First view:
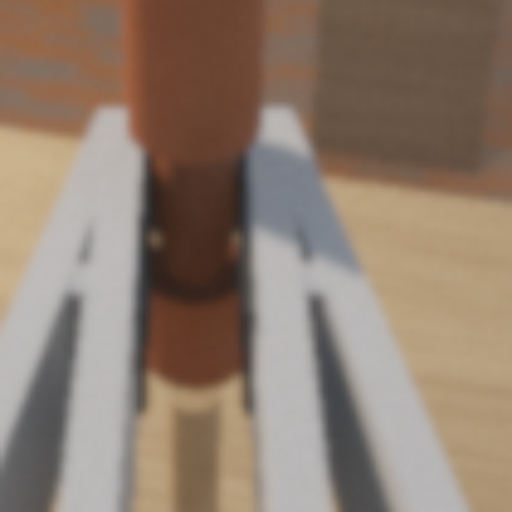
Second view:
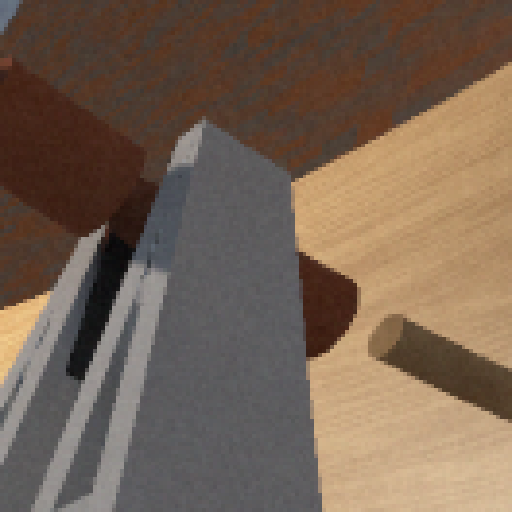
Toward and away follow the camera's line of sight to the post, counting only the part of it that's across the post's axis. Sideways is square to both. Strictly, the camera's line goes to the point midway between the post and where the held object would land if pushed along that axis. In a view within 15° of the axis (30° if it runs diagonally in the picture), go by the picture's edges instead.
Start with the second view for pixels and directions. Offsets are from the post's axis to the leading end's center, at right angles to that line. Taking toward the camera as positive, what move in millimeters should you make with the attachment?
-2 mm
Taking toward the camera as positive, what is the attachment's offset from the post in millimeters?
2 mm
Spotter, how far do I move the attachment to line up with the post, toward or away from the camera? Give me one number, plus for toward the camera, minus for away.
-2 mm
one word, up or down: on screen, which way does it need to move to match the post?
up
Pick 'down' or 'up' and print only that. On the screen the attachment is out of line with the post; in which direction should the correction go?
up
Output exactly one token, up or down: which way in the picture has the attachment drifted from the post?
down
